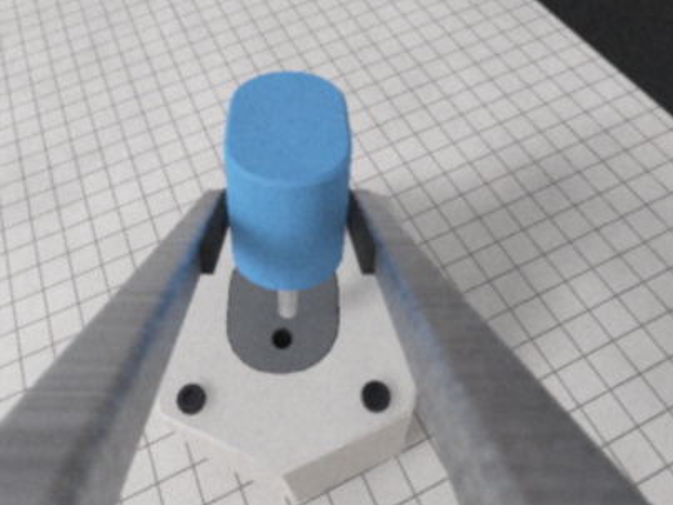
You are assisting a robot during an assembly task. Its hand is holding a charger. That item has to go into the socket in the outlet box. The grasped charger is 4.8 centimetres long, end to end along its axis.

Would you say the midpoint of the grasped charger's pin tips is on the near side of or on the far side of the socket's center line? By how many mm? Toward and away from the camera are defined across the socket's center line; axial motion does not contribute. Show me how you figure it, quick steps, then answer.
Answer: Tip at (287, 279), socket at (282, 301)
Gap along the axis ≈ 10.1 mm
Pushed straight in, it lands at (291, 296)
Its miss has a component of 3.4 px to the far side
Scale that way ≈ 3.66 px/mm
Offset = 3.4 / 3.66 = 0.9 mm
=> Far side, 0.9 mm
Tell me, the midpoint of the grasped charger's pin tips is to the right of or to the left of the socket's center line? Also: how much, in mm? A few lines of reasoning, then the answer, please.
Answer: Tip at (287, 279), socket at (282, 301)
Gap along the axis ≈ 10.1 mm
Pushed straight in, it lands at (291, 296)
Its miss has a component of 9.7 px right
Scale that way ≈ 3.88 px/mm
Offset = 9.7 / 3.88 = 2.5 mm
=> Right, 2.5 mm
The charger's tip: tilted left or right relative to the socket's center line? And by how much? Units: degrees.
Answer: Left, 8°
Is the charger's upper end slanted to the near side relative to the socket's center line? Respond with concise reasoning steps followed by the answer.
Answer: If it were straight, the charger would be seen about 26° from end-on
It's seen about 40° from end-on
Its upper end leans 40 - 26 = 14° to the far side, so its tip points to the near side
=> No
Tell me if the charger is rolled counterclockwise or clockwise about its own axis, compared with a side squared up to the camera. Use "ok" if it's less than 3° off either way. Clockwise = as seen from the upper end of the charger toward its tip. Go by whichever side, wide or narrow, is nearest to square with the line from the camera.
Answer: ok
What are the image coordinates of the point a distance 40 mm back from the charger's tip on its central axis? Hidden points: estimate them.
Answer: (287, 151)
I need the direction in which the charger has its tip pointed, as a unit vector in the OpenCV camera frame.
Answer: [0.00, 0.80, 0.60]
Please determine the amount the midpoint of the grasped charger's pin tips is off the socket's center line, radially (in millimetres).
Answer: 2.7 mm
